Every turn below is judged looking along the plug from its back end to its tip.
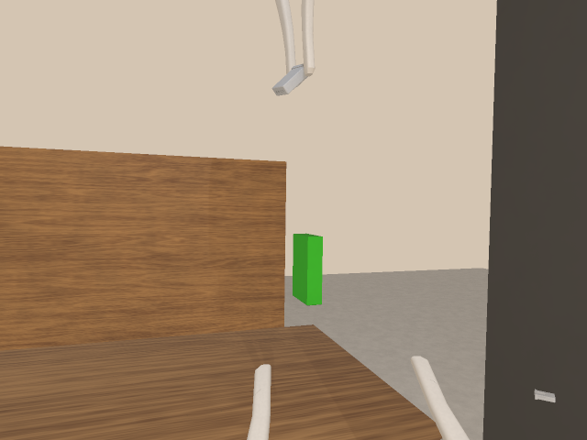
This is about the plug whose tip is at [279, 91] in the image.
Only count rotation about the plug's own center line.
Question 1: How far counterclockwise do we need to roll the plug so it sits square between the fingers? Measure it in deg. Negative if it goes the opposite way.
-13
